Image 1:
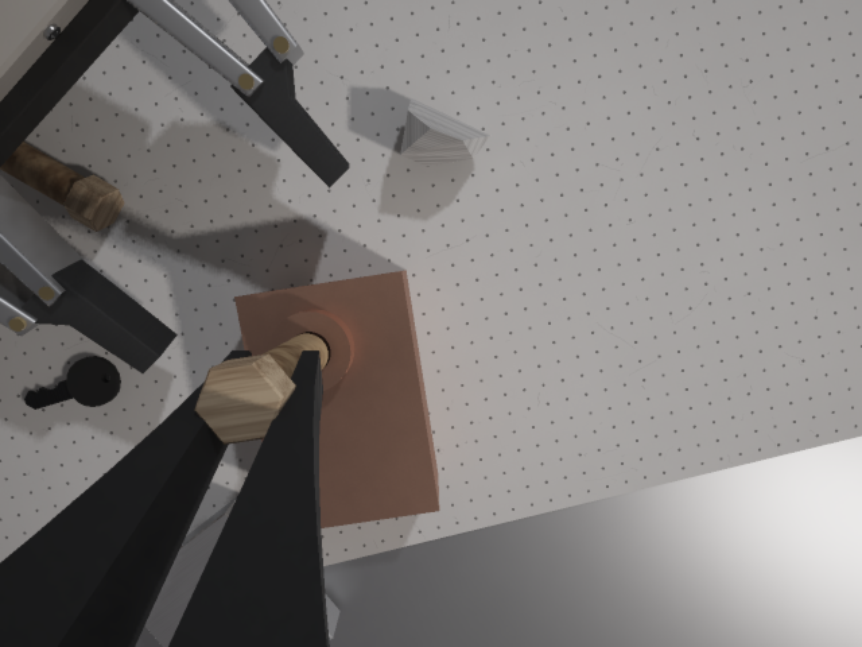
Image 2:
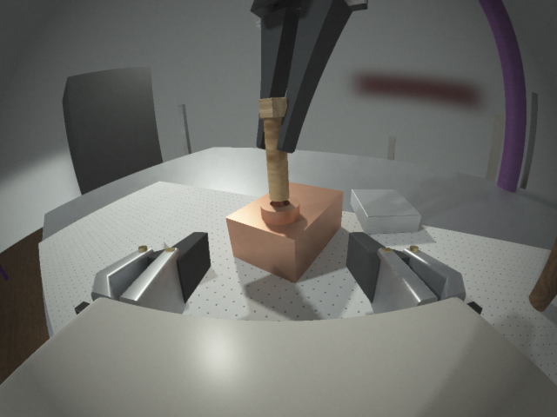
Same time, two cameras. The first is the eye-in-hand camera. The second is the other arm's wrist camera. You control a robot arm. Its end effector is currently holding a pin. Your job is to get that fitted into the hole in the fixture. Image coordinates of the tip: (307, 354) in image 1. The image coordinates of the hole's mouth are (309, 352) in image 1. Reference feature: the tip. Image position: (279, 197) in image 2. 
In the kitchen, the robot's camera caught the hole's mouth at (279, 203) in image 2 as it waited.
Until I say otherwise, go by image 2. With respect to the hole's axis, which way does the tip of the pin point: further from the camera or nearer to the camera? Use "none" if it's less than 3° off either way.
none

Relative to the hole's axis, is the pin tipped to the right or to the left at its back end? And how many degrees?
0°

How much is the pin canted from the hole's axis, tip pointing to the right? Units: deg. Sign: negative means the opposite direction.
0

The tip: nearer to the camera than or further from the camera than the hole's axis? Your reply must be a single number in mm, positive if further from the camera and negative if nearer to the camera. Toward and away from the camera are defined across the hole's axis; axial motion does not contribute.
0.0
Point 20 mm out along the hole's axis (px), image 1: (295, 362)
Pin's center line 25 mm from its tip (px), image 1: (287, 368)
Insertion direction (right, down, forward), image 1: [0.00, -0.10, 0.99]
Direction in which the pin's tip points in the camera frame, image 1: [0.00, -0.10, 0.99]
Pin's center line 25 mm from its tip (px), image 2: (277, 162)
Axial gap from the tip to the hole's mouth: 4.1 mm
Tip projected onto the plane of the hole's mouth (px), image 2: (279, 203)
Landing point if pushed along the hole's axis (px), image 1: (309, 352)
